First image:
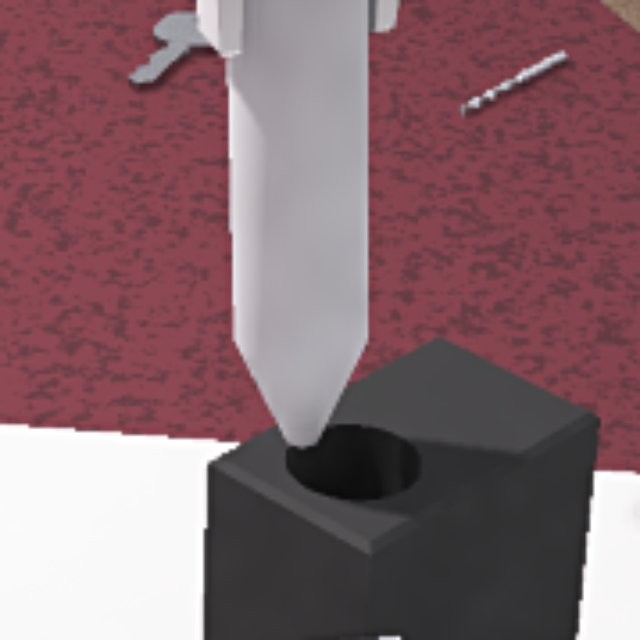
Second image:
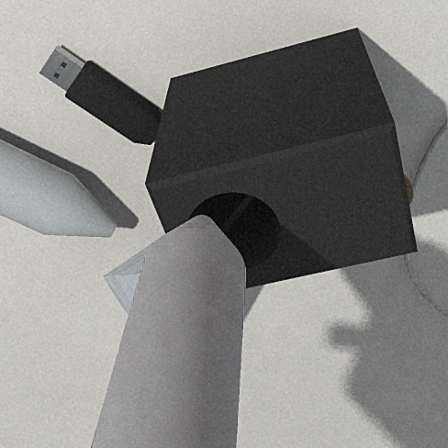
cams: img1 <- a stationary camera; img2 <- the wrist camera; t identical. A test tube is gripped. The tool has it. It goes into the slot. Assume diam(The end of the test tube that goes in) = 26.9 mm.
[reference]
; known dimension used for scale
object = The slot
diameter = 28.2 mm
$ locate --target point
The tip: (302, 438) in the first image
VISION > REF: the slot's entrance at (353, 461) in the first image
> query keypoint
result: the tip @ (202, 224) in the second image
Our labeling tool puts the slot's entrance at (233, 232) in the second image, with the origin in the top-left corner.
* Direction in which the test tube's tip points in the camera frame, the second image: [0.04, -0.52, 0.86]
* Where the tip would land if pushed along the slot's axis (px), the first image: (301, 458)
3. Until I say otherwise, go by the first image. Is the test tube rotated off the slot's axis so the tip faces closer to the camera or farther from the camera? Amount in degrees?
1° closer
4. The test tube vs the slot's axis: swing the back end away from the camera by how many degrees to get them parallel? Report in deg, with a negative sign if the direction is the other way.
-1
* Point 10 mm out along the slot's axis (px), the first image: (356, 420)
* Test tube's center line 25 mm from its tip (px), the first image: (300, 331)
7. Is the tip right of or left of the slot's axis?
Left
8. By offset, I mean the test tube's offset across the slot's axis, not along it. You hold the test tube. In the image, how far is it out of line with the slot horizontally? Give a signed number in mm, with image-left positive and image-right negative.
+10.7 mm
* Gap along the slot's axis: 4.9 mm
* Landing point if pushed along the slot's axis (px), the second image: (203, 215)
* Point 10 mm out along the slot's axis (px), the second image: (232, 252)
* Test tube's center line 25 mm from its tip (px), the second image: (194, 274)
